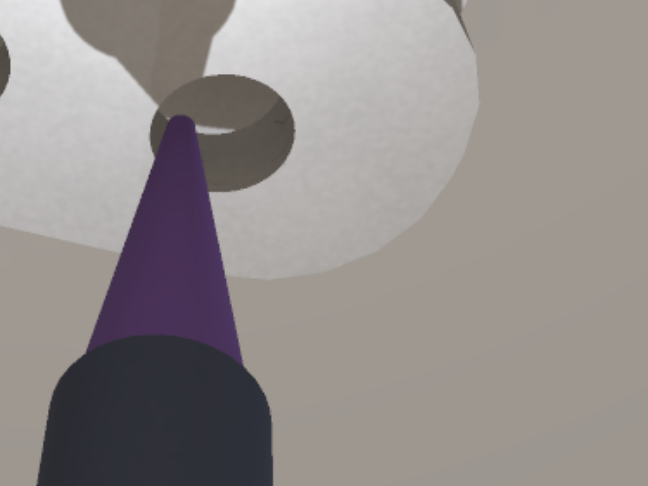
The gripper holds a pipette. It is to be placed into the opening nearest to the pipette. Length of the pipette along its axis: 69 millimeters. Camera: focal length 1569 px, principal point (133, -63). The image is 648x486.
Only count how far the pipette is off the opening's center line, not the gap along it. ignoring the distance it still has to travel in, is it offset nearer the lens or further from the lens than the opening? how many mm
nearer the lens, 2.2 mm

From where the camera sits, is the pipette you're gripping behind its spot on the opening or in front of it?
In front

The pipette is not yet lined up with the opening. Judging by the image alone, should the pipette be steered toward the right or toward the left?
Toward the right

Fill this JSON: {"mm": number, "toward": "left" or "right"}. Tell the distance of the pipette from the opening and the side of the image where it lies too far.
{"mm": 3.1, "toward": "left"}

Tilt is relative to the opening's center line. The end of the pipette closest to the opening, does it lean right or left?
It leans right.

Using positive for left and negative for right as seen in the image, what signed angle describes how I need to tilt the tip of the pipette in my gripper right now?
5°

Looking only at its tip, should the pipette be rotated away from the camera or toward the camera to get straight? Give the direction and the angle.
Toward the camera, 4°

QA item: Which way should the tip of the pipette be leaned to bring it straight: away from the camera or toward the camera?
The tip should be leaned 4° toward the camera.

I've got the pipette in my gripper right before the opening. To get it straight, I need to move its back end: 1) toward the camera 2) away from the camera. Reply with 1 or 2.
2
